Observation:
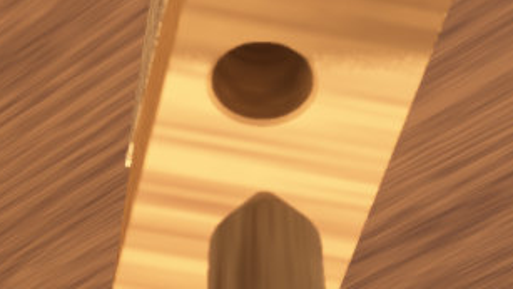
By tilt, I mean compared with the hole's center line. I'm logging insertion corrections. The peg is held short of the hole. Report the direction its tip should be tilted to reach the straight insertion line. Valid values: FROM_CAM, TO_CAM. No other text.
TO_CAM
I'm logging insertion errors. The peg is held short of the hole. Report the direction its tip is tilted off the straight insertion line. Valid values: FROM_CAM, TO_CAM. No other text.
FROM_CAM
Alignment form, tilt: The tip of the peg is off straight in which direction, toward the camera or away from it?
The tip is off straight by 7° away from the camera.
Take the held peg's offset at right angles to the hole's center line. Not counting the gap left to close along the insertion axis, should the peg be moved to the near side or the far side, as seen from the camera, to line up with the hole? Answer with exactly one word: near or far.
near
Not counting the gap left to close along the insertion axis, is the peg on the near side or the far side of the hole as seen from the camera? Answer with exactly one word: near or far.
far
